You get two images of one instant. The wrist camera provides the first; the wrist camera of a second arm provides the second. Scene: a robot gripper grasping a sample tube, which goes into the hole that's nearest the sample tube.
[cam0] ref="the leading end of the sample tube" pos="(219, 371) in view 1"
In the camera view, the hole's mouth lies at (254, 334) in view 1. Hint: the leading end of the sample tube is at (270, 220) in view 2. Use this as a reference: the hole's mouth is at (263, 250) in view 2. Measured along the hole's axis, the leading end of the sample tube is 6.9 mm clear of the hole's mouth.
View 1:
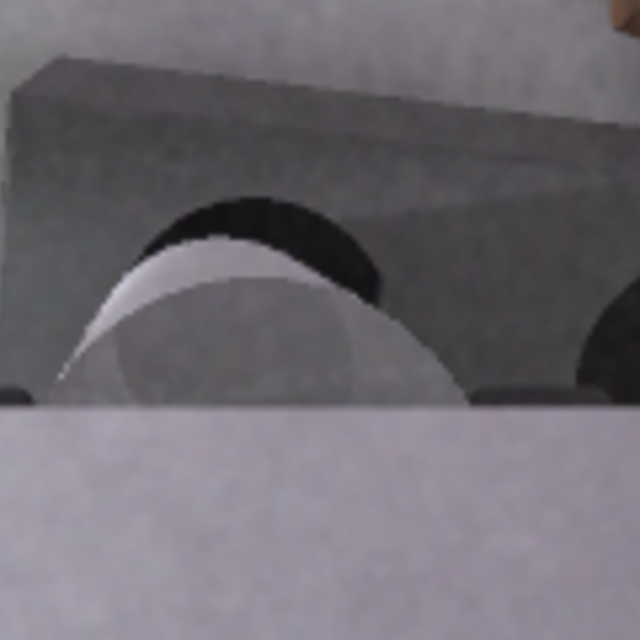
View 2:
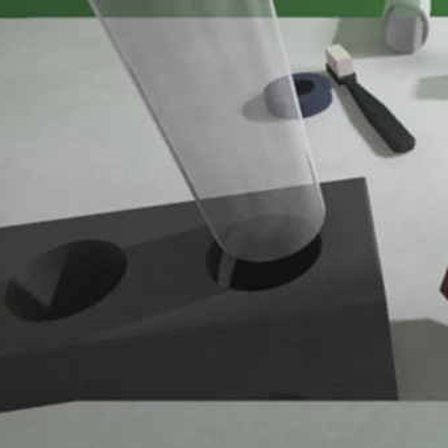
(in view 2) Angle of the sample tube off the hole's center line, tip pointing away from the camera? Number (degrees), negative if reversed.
8
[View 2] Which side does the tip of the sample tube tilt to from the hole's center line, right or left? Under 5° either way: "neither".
neither
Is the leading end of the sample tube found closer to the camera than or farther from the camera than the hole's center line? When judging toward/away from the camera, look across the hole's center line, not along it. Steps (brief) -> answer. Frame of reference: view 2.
View 2: tip at (270, 220), hole at (263, 250)
View 1: tip at (219, 371), hole at (254, 334)
Let g be the gap along the axis, d the offset away from view 2's camera, and s the offset to the right in view 2
s ≈ 3.9 mm
In view 2 it looks 6.7 mm out along the axis: 0.79 g + 0.61 d - 0.01 s = 6.7
In view 1 it looks 3.9 mm out along the axis: 0.23 g + 0.97 d + 0.08 s = 3.9
Solving: g = 6.9 mm, d = 2.1 mm
=> farther
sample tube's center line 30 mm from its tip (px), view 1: (227, 403)
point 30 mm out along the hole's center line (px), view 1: (254, 406)
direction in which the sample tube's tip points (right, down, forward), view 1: [-0.04, -0.02, 1.00]
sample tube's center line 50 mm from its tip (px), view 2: (192, 17)
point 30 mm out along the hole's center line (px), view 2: (228, 144)
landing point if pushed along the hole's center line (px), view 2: (276, 241)
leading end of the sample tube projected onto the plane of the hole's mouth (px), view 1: (220, 355)
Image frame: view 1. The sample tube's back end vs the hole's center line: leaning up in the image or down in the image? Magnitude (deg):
up, 9°
